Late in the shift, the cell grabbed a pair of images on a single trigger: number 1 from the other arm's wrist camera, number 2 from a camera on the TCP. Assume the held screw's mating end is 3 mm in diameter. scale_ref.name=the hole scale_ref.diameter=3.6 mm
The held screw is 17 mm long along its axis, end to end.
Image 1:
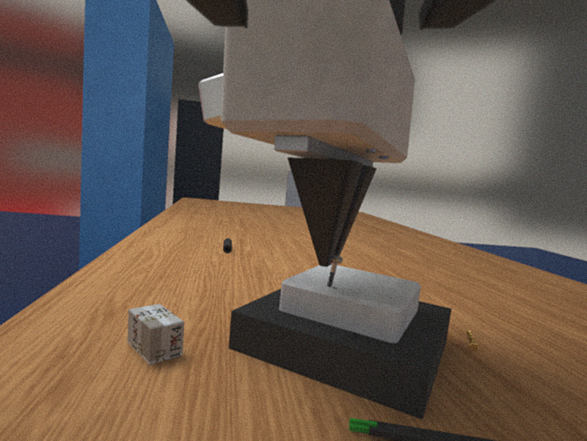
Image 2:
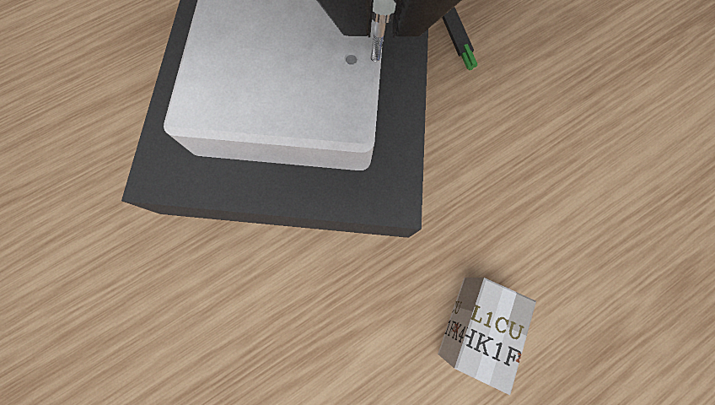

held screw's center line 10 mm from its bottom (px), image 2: (379, 29)
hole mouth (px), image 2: (351, 58)
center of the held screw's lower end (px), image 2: (375, 58)
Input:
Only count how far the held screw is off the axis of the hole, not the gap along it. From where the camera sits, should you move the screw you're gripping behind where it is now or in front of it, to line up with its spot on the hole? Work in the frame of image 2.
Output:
Behind
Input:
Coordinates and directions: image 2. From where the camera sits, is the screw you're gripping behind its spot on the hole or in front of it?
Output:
In front
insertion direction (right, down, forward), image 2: [-0.01, 0.25, 0.97]
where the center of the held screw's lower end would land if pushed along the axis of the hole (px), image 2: (374, 63)
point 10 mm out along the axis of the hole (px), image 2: (351, 34)
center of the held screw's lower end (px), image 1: (329, 286)
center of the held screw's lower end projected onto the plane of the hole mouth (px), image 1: (328, 290)
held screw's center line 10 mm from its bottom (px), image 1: (333, 269)
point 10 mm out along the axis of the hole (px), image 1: (337, 270)
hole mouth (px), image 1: (335, 288)
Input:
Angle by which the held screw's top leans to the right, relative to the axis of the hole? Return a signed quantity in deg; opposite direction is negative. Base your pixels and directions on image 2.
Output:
1.4
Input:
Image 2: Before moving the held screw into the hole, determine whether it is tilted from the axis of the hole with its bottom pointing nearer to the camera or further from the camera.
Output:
nearer
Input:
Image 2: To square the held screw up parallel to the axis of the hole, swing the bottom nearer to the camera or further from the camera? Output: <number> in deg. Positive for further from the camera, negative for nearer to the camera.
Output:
8.3
